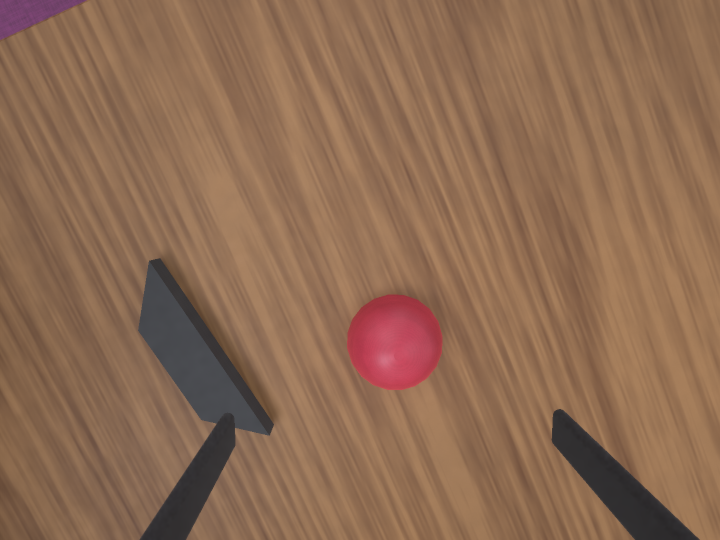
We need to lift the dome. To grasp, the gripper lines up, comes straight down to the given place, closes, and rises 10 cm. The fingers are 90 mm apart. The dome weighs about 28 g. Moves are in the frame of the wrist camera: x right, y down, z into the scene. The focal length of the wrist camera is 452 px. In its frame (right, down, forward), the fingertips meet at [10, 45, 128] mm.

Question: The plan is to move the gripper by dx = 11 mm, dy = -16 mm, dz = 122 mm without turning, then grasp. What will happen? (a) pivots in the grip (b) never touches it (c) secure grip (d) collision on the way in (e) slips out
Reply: e
